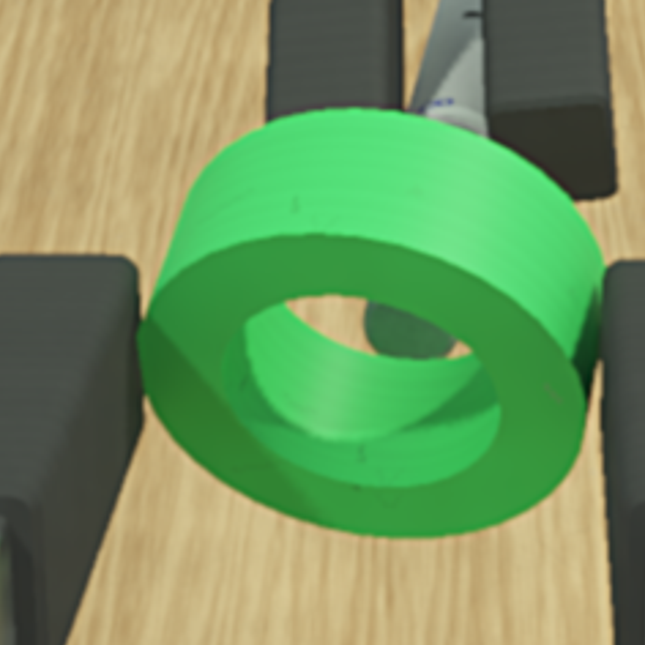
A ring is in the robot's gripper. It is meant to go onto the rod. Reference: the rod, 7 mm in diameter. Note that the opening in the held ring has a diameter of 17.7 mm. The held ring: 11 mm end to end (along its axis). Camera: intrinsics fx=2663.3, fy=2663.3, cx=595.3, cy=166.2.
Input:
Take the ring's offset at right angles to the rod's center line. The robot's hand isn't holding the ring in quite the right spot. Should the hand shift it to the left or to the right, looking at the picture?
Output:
It should shift it to the right.

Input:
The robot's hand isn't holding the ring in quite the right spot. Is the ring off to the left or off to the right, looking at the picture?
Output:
It's off to the left.

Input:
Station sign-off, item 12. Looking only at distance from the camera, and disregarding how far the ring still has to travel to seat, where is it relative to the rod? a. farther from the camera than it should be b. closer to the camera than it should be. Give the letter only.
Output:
b

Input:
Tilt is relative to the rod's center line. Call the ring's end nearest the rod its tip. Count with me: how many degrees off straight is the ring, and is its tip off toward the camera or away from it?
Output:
25 degrees, toward the camera.
